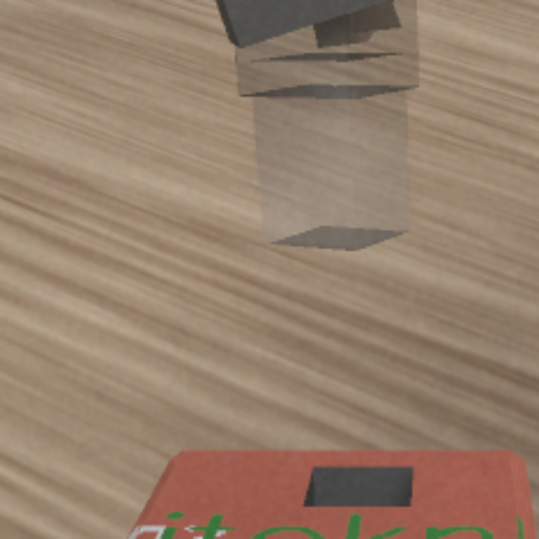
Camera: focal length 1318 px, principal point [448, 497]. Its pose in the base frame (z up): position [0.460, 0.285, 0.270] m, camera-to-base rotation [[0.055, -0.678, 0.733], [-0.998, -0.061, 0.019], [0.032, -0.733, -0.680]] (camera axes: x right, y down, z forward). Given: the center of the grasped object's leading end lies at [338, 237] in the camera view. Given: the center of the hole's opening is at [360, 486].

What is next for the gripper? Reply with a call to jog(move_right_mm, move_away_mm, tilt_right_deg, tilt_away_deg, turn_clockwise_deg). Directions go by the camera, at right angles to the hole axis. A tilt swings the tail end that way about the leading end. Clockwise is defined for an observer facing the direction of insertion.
jog(1.4, -2.1, 1, -1, -27)

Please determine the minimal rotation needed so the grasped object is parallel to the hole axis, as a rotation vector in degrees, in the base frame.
[1, 0, 0]

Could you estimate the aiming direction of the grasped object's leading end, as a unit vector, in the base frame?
[-0.35, -0.08, -0.93]

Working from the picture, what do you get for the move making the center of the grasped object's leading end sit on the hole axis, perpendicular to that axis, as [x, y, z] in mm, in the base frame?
[-1.8, -1.6, 0.7]

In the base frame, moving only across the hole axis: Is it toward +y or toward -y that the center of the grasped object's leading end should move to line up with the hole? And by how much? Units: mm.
2 mm -y

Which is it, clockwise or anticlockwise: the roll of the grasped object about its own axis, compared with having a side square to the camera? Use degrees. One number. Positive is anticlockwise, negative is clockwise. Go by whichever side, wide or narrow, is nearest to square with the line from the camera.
-32.4
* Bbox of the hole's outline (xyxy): [302, 466, 413, 506]
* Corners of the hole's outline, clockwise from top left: [313, 466], [413, 466], [411, 506], [302, 506]
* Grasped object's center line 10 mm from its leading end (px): [332, 129]
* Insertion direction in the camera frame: [0.00, 0.92, 0.39]
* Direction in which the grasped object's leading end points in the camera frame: [0.03, 0.93, 0.38]
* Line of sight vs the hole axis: 67.8°
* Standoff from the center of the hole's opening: 25 mm
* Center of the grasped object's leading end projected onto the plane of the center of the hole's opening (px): [346, 478]
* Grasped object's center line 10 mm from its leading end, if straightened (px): [335, 130]
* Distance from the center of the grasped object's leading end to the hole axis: 3 mm
